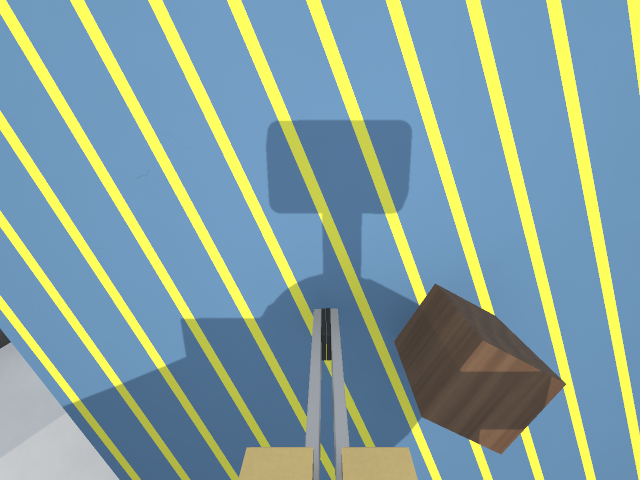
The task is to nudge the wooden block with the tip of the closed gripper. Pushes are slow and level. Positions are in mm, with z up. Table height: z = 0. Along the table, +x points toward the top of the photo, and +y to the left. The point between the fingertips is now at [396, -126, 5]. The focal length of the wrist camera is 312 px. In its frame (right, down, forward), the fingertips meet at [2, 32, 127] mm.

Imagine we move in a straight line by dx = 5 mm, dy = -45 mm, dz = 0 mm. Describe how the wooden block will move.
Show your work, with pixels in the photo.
The push goes from [325, 319] to [438, 308].
In the photo, it goes mostly right.
The center of mass is at [464, 358]. Projected to the push's height, it's at [448, 335].
The push's line passes above the center of mass.
Pushing right, above the center of mass, turns it clockwise.
Answer: It slides, and turns clockwise by about 25° (seen from above).

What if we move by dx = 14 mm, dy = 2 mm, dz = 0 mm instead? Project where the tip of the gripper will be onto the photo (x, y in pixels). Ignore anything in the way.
[320, 286]

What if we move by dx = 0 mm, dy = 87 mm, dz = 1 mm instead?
[113, 319]

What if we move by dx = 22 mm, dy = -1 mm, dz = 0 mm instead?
[328, 269]
